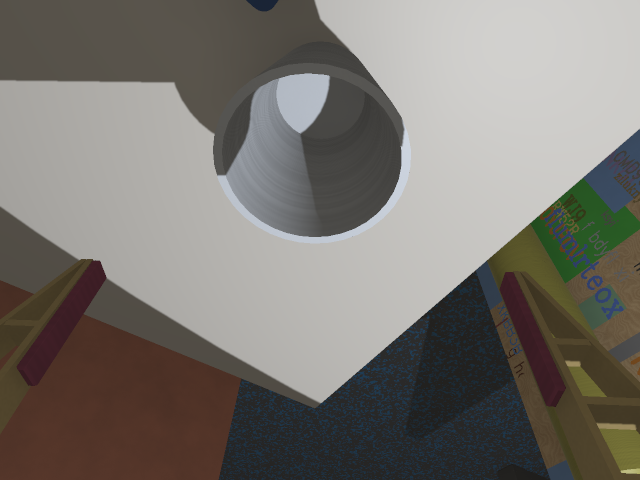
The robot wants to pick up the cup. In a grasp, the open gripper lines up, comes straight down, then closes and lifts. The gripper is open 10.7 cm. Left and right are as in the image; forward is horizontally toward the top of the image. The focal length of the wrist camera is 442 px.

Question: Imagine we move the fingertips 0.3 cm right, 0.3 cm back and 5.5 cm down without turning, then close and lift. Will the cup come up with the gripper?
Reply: No.

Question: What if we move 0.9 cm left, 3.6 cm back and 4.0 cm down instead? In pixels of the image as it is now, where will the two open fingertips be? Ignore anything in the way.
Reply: (152, 271) and (424, 279)

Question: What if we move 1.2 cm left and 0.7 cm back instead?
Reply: (72, 287) and (452, 298)

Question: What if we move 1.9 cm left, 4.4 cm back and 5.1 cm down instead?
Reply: (142, 269) and (395, 276)

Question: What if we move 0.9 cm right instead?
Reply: (138, 269) and (538, 281)
